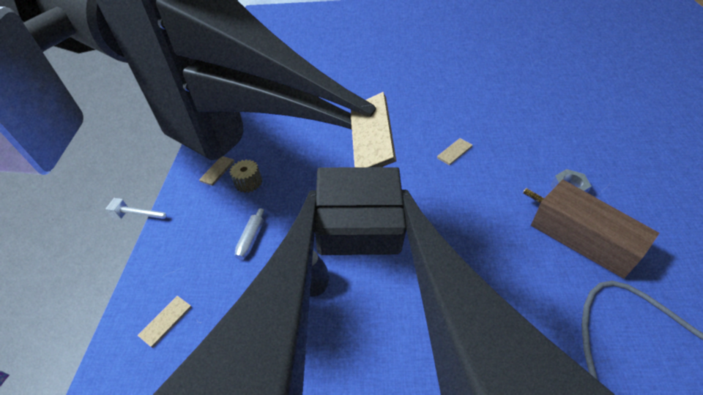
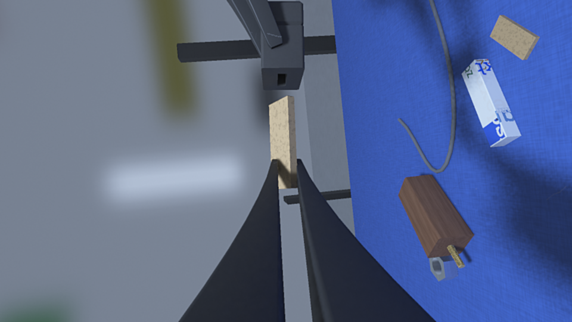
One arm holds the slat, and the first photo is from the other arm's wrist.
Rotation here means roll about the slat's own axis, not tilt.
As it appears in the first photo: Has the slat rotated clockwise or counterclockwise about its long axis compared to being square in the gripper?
Counterclockwise
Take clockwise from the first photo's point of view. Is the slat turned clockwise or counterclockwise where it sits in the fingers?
Counterclockwise
